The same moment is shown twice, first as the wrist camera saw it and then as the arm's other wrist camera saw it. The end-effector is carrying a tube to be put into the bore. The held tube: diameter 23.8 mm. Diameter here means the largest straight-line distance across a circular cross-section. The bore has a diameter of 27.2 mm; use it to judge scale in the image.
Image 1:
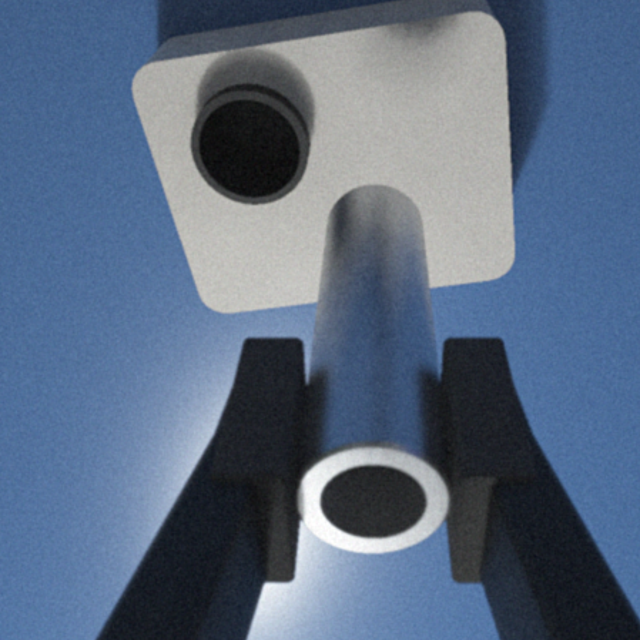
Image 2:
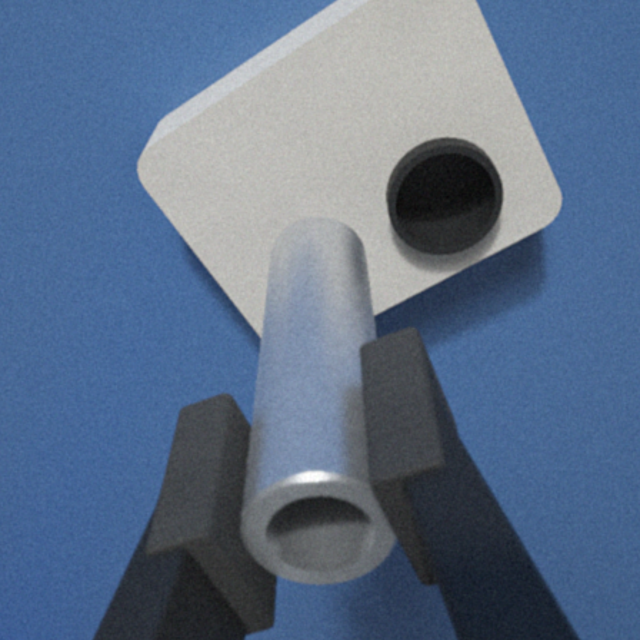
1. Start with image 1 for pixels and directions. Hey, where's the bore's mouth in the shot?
(249, 150)
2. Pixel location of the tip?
(374, 229)
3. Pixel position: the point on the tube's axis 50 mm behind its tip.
(374, 347)
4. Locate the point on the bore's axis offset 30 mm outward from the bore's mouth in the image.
(232, 197)
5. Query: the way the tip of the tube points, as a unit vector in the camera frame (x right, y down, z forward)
[0.00, -0.59, 0.81]
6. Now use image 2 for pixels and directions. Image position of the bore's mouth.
(445, 202)
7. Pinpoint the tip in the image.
(318, 261)
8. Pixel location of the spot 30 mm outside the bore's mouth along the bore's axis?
(462, 251)
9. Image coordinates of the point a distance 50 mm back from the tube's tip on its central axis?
(319, 379)
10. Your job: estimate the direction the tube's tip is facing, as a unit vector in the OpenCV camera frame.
[0.00, -0.58, 0.81]
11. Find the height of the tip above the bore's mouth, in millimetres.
27.2 mm
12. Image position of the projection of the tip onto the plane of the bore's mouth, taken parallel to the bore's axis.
(318, 217)
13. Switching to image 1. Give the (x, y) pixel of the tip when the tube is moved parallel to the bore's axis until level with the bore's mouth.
(375, 185)
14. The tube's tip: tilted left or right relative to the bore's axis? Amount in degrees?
0°
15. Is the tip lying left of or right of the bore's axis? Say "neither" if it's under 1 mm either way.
Right
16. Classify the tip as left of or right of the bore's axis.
Right
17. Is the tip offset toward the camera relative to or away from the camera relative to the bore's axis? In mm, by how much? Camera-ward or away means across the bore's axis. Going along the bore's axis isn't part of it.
Away, 2.3 mm
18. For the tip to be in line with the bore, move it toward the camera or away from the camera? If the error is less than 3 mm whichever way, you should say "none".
none
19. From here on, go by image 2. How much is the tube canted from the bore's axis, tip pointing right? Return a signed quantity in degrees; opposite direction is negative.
0
